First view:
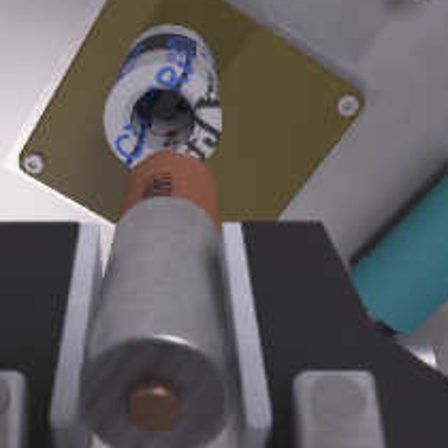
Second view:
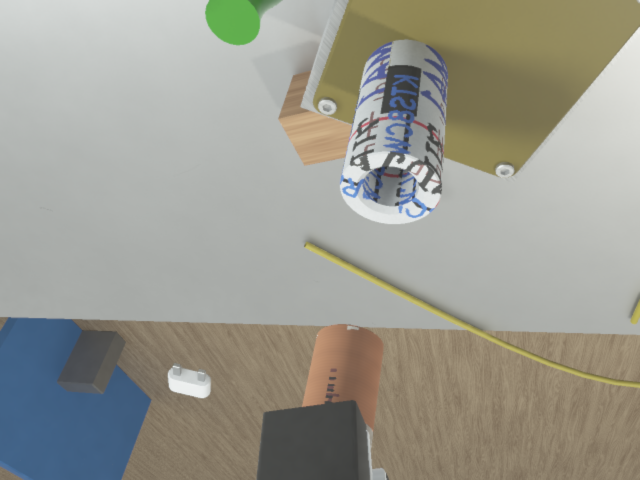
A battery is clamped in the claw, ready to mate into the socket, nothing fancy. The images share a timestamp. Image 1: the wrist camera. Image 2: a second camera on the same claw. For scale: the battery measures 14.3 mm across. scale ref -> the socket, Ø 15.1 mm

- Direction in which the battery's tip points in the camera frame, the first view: [0.04, -0.40, 0.92]
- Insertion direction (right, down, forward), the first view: [0.04, -0.40, 0.91]
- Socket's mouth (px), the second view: (389, 191)
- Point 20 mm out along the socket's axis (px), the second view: (382, 249)
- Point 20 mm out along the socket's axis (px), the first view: (158, 152)

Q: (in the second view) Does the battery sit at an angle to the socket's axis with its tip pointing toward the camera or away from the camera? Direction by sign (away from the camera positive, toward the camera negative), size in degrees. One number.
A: 0

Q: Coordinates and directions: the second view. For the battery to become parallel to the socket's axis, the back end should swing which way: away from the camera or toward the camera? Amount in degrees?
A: 0°
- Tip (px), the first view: (170, 191)
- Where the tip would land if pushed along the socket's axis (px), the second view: (375, 183)
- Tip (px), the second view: (350, 340)
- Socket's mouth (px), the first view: (162, 122)

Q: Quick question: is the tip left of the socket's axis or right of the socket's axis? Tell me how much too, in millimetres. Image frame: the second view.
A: 4.1 mm left
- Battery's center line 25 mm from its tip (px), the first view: (164, 268)

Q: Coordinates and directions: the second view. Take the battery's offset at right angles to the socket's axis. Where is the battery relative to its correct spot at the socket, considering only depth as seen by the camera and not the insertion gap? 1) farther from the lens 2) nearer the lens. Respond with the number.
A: 2

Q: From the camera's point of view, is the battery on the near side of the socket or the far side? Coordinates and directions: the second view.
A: The near side.
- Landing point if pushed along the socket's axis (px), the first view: (176, 108)
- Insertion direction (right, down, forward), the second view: [0.17, -0.76, 0.62]

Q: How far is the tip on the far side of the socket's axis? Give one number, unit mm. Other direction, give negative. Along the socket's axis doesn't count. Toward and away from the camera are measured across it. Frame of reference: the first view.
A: -3.7

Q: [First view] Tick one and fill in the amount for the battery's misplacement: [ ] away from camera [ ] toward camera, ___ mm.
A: Toward camera, 3.7 mm
